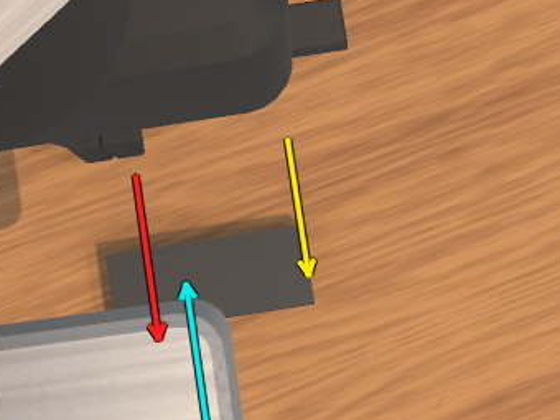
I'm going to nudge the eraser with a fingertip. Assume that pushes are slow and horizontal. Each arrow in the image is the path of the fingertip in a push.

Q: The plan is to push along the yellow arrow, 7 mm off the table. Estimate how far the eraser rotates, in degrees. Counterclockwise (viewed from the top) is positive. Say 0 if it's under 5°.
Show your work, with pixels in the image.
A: The push goes from (287, 139) to (308, 274).
In the image, it goes mostly down.
The center of mass is at (211, 280).
The push's line passes right of the center of mass.
Pushing down, right of the center of mass, turns it clockwise.
Answer: -33
